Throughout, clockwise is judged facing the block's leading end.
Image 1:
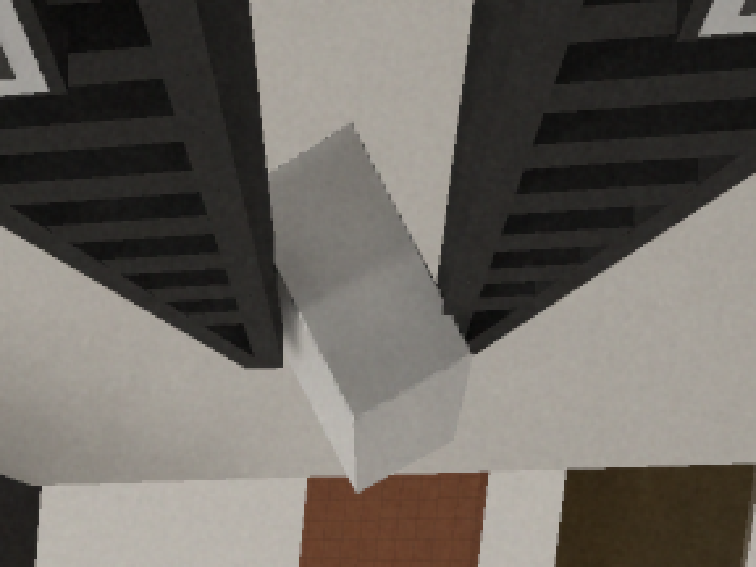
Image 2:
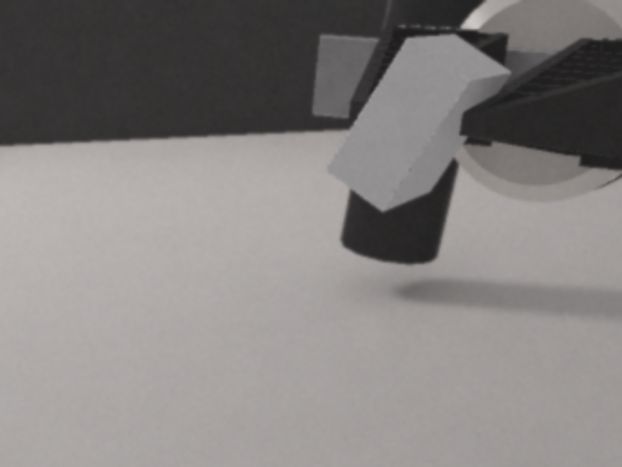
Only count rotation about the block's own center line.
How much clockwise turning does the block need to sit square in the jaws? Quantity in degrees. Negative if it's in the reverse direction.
-27

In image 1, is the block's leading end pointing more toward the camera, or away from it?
away

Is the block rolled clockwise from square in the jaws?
yes
